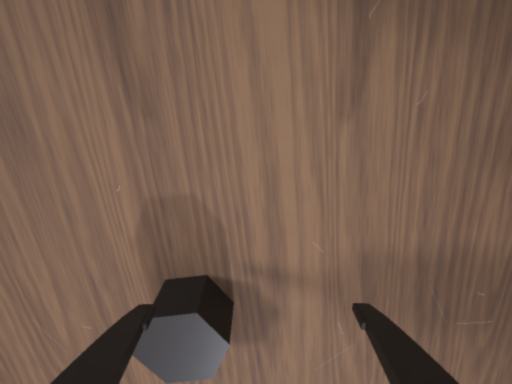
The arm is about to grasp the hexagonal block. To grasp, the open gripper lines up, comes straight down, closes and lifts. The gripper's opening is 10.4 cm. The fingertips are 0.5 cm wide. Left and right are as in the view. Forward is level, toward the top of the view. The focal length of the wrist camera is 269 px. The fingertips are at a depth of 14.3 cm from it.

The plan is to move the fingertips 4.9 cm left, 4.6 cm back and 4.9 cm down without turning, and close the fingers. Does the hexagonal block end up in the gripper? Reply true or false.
true
